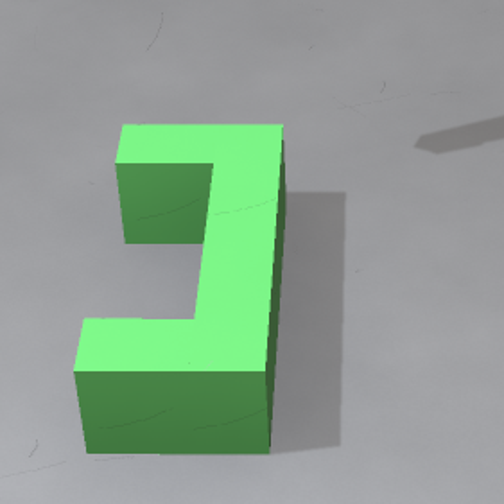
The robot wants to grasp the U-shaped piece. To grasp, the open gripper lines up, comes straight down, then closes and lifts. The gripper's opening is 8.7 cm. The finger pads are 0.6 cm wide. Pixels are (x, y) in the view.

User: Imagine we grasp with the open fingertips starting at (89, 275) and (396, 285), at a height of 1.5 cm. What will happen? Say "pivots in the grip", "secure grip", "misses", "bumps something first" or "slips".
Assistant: secure grip
